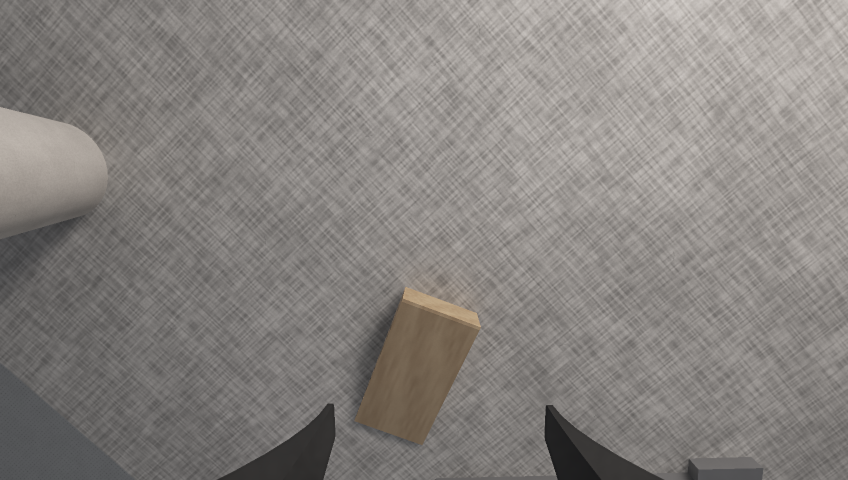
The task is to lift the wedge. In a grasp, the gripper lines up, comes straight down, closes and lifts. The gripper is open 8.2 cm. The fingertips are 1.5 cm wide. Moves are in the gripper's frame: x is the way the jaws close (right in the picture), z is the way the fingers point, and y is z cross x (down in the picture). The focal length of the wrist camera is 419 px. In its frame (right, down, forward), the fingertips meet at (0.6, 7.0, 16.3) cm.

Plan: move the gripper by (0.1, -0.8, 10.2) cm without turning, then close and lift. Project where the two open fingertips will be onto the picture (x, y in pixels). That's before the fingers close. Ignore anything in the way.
(374, 310) and (504, 310)

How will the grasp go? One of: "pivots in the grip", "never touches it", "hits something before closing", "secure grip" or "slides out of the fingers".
secure grip

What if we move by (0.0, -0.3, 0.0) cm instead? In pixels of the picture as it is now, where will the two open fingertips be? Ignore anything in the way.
(333, 411) and (544, 412)

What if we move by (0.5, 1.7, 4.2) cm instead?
(365, 399) and (530, 400)

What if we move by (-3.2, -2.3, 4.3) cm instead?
(286, 323) and (455, 323)

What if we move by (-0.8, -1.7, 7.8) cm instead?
(351, 310) and (496, 310)
